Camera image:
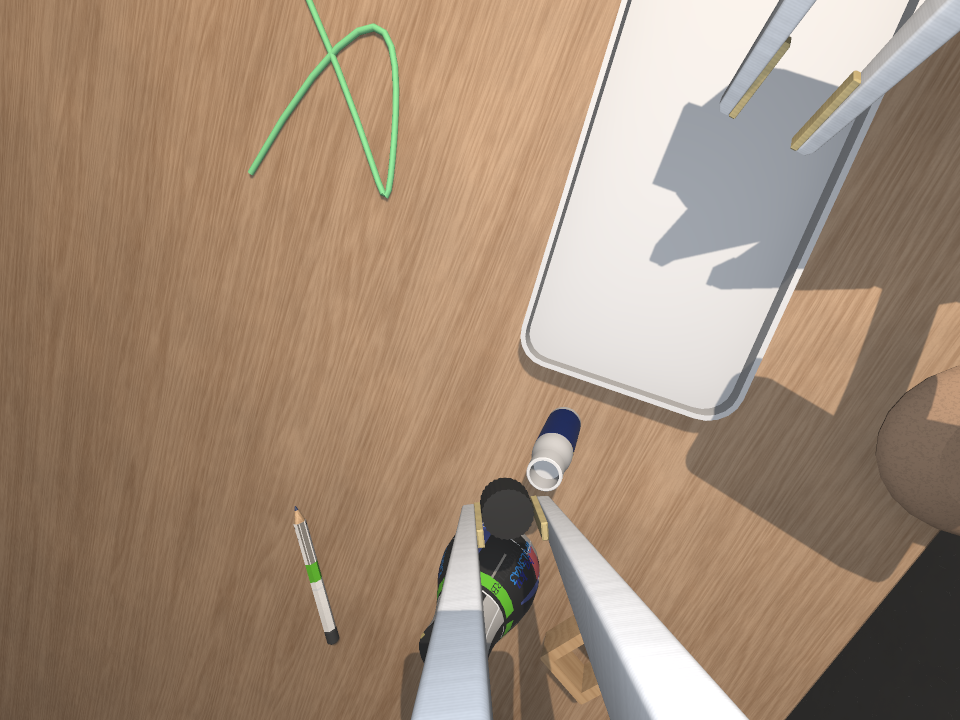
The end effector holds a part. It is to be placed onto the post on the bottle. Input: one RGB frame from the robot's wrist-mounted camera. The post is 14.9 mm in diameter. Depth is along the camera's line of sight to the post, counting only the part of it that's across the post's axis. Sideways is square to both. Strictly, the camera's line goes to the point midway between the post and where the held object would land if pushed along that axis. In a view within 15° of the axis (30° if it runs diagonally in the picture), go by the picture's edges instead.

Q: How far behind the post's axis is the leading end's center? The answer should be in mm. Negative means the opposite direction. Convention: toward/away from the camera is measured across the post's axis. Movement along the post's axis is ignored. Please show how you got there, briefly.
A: Leading end at (504, 501), post at (544, 474)
Gap along the axis ≈ 13.9 mm
Pushed straight on, it lands at (512, 485)
Its miss has a component of 24.2 px away from the viewer
Scale that way ≈ 2.18 px/mm
Offset = 24.2 / 2.18 = 11.1 mm
Answer: 11.1
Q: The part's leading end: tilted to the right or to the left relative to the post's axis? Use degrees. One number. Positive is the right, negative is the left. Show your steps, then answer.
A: Leading end at (504, 501)
10 mm back along its center line: (507, 512)
If it were straight, that would be at (498, 513)
The difference has a component of 7.9 px to the right
At about 2.74 px/mm, that's 7.9 / 2.74 = 2.9 mm
Its rear end leans asin(2.9 / 10) = 17° that way, so its leading end points to the left
Answer: -17
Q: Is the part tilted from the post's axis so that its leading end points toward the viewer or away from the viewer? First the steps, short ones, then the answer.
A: Leading end at (504, 501)
10 mm back along its center line: (507, 512)
If it were straight, that would be at (498, 513)
The difference has a component of 4.4 px toward the viewer
At about 2.37 px/mm, that's 4.4 / 2.37 = 1.9 mm
Its rear end leans asin(1.9 / 10) = 11° that way, so its leading end points away from the viewer
Answer: away
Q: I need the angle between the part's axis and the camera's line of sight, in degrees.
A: 24°
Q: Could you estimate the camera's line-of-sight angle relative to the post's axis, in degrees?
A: 26°
